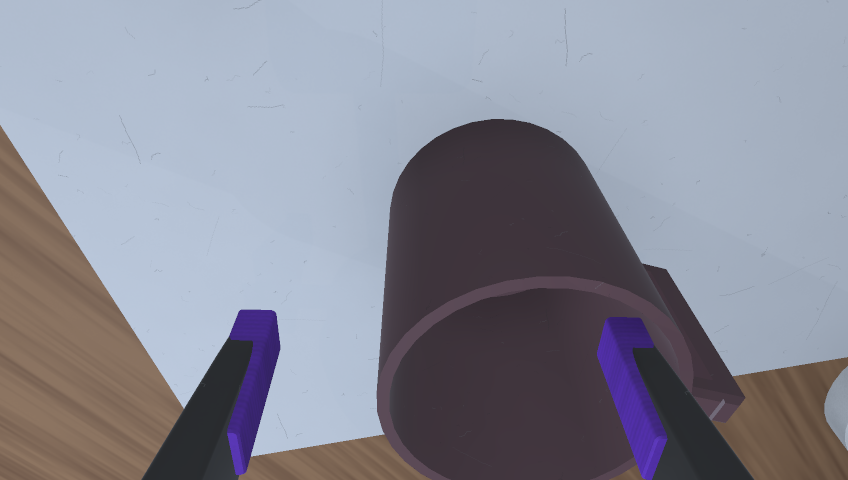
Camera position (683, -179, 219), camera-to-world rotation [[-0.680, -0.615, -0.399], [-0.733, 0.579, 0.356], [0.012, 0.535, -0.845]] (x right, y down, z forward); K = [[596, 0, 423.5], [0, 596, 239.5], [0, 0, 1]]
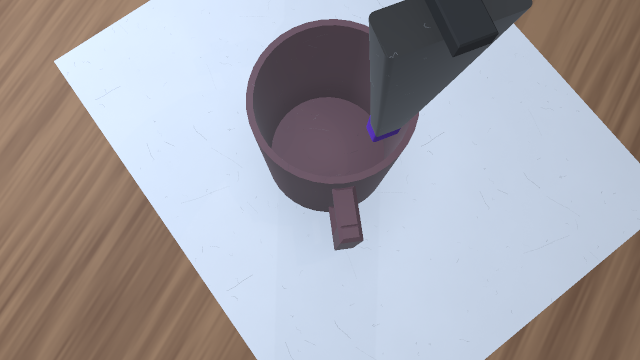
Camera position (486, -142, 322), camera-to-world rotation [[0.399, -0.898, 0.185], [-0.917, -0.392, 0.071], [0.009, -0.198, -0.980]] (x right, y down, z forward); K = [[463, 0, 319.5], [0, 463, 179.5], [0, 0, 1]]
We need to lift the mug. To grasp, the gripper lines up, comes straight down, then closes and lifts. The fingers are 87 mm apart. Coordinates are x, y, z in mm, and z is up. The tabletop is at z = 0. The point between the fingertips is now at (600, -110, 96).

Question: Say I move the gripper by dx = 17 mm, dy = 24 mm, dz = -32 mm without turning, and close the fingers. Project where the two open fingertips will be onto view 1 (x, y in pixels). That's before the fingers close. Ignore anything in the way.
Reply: (208, 274) and (481, 280)

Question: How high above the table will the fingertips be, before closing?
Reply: 64 mm

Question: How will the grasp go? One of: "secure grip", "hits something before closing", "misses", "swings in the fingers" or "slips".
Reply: secure grip

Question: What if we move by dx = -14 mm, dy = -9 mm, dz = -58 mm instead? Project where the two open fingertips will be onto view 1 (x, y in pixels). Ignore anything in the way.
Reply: (357, 230) and (601, 236)

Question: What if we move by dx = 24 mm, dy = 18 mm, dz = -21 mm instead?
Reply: (189, 266) and (485, 273)
